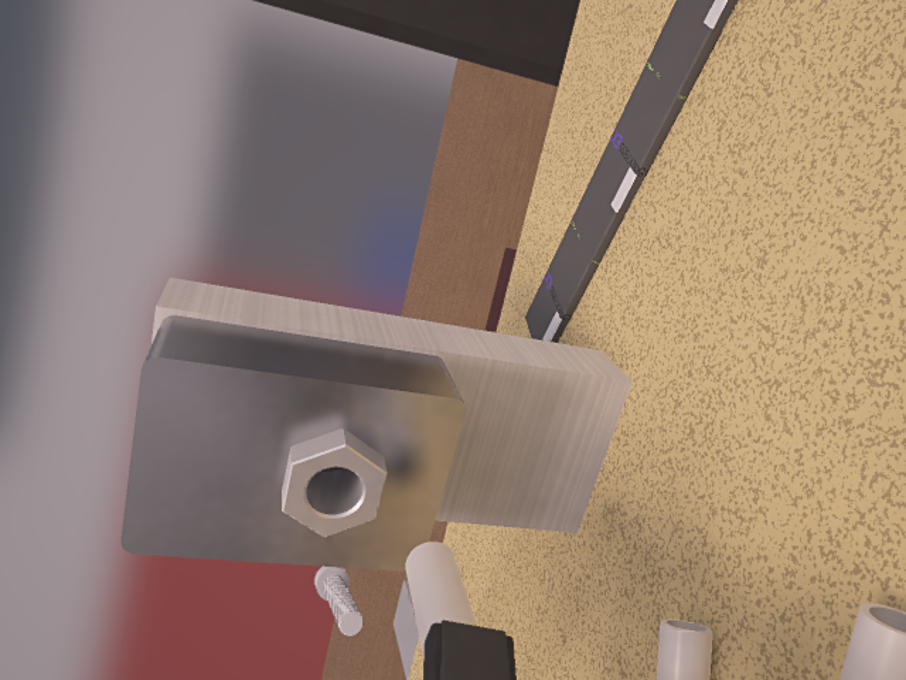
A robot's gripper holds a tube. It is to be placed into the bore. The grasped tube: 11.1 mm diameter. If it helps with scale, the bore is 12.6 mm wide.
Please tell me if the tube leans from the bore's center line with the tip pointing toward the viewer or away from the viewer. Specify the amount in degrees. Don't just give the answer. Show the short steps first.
If it were straight, the tube would be seen about 41° from end-on
It's seen about 33° from end-on
Its tail end leans 41 - 33 = 8° toward the viewer, so its tip points away from the viewer
Answer: 8° away
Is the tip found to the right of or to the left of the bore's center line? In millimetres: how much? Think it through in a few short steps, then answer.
Tip at (430, 564), bore at (334, 492)
Gap along the axis ≈ 12.3 mm
Pushed straight in, it lands at (420, 529)
Its miss has a component of 76.9 px to the right
Scale that way ≈ 4.4 px/mm
Offset = 76.9 / 4.4 = 17.5 mm
Answer: 17.5 mm right
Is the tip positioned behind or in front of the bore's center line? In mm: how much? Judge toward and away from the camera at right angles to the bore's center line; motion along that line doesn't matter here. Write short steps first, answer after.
Tip at (430, 564), bore at (334, 492)
Gap along the axis ≈ 12.3 mm
Pushed straight in, it lands at (420, 529)
Its miss has a component of 55.7 px away from the viewer
Scale that way ≈ 3.6 px/mm
Offset = 55.7 / 3.6 = 15.5 mm
Answer: 15.5 mm behind
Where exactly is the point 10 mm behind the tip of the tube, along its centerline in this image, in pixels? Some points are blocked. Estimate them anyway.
(437, 590)
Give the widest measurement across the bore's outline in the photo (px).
57
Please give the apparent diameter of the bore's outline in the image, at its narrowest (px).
47
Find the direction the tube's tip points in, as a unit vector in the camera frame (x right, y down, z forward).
[-0.17, -0.25, 0.95]
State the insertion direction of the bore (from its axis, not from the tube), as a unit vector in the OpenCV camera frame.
[-0.21, -0.37, 0.90]
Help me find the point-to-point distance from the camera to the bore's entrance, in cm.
16.6 cm
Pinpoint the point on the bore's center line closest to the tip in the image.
(338, 526)
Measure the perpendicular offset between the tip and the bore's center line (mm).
23.4
